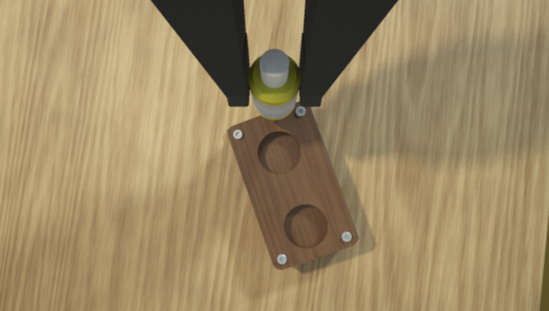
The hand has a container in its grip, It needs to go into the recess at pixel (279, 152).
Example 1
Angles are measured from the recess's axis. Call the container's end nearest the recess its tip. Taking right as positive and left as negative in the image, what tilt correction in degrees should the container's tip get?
4°
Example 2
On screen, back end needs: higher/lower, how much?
Lower, 5°
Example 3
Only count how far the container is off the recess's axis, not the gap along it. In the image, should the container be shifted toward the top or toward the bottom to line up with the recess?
Toward the bottom
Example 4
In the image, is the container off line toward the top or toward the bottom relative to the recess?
Toward the top
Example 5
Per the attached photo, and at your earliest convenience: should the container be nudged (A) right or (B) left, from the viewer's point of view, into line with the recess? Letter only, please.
A
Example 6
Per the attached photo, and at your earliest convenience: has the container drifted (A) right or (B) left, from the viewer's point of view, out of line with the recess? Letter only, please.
B
